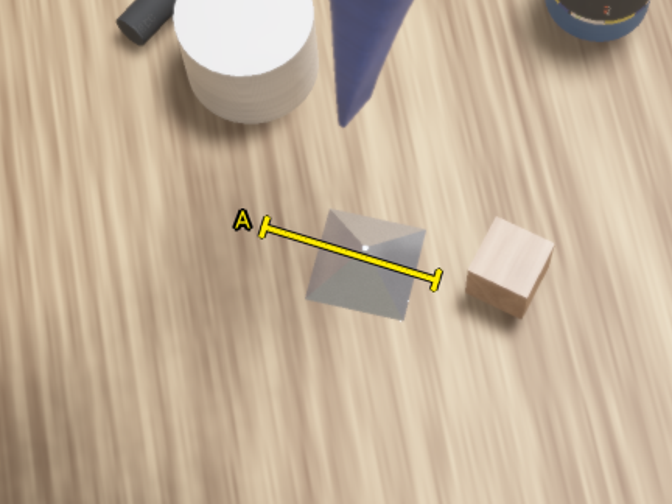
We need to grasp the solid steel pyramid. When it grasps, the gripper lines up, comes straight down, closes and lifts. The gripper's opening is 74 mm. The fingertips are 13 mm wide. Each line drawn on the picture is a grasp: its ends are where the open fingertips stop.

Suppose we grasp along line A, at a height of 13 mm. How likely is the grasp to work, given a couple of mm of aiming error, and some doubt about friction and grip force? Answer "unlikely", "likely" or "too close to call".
unlikely
